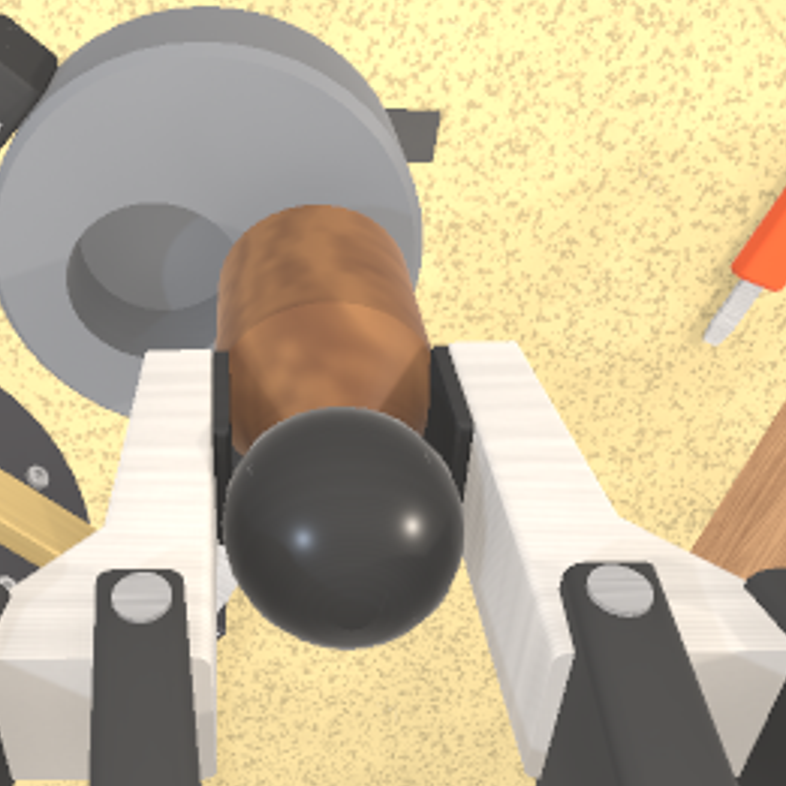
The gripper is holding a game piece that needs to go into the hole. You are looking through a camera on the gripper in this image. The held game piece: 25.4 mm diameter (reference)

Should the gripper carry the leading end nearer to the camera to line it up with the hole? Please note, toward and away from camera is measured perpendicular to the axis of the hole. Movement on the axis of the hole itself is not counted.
no
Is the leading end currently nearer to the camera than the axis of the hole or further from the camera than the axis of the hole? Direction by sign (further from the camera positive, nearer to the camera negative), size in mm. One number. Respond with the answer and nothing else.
-3.5
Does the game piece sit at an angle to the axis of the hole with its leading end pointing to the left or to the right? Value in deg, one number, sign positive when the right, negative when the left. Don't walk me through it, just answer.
0.5
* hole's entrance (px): (156, 285)
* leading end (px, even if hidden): (312, 289)
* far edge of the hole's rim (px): (159, 359)
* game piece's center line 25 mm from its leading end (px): (326, 399)
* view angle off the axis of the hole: 30.5 degrees
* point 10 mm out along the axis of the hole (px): (151, 322)
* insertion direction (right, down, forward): [0.04, -0.56, 0.82]
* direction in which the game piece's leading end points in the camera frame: [0.05, -0.56, 0.83]
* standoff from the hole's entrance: 7.4 mm
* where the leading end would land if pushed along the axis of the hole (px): (308, 262)
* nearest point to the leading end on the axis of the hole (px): (152, 312)
